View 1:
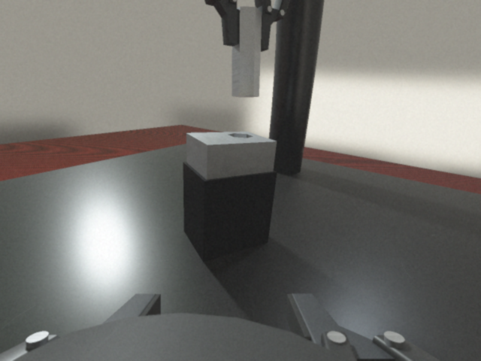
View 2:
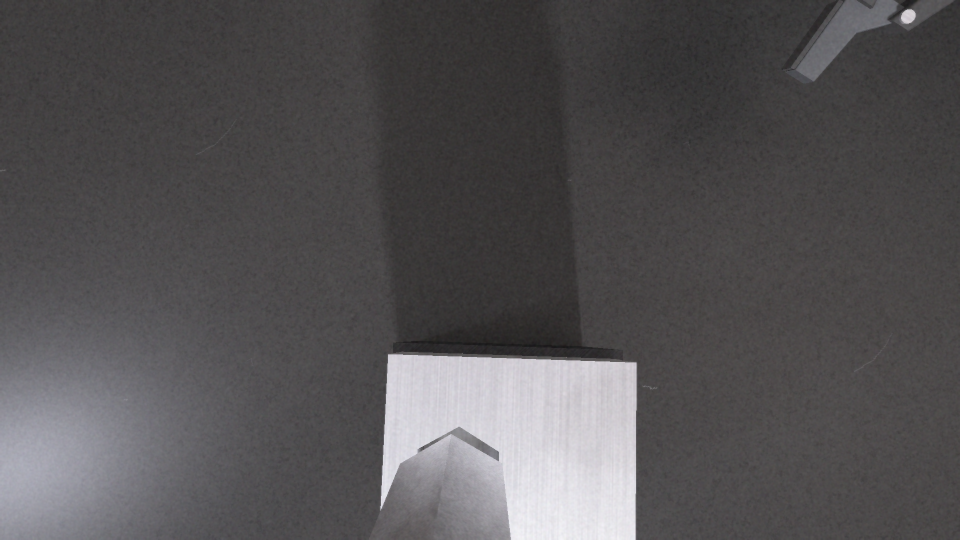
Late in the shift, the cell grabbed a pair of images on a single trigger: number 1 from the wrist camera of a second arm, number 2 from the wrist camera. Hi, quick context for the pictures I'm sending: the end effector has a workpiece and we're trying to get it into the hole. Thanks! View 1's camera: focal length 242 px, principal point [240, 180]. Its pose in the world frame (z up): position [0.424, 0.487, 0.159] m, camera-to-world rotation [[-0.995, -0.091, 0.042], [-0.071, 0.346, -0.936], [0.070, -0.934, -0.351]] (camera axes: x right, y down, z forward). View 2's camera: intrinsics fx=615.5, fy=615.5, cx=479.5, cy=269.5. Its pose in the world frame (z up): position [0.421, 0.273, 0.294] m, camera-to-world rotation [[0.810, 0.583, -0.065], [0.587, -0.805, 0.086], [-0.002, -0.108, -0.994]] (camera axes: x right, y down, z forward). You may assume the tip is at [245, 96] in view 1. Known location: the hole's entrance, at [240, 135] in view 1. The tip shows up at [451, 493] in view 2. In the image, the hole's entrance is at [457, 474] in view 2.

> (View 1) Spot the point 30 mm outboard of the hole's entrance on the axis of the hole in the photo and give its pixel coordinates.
[242, 105]
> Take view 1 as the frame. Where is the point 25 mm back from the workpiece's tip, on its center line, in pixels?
[246, 68]
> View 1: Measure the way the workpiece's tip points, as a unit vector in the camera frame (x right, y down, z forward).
[-0.01, 0.96, 0.27]
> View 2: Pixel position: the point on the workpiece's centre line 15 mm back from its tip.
[447, 520]
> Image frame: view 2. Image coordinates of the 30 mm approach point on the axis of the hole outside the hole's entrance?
[452, 503]
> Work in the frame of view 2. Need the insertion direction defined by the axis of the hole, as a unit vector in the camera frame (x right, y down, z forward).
[0.00, 0.11, 0.99]
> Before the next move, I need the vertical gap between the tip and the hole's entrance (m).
0.0383 m
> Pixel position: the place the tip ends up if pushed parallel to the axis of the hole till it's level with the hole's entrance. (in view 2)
[457, 458]
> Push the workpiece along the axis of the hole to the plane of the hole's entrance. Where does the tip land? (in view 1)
[242, 136]
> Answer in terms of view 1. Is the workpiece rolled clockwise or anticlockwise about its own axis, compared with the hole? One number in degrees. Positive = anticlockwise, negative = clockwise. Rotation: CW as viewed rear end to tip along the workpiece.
1.9
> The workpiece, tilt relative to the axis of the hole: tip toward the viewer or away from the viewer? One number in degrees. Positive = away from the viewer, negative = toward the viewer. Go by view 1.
-5.1
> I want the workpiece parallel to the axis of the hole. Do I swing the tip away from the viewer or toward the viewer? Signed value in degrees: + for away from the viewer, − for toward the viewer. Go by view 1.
5.1
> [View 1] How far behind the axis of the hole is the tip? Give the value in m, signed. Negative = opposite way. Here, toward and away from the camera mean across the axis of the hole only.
-0.0037
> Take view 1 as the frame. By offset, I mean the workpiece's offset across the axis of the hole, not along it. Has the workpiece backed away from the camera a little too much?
No
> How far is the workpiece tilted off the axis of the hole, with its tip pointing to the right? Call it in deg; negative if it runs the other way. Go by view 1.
3.4
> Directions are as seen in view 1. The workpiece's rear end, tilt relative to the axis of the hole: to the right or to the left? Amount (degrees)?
Left, 3.4 degrees
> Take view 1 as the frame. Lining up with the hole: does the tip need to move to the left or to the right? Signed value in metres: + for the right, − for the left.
-0.0023
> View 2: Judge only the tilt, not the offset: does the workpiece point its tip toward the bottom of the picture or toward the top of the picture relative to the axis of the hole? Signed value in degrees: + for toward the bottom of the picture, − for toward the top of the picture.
-6.2
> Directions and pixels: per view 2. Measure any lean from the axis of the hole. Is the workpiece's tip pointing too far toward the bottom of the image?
No
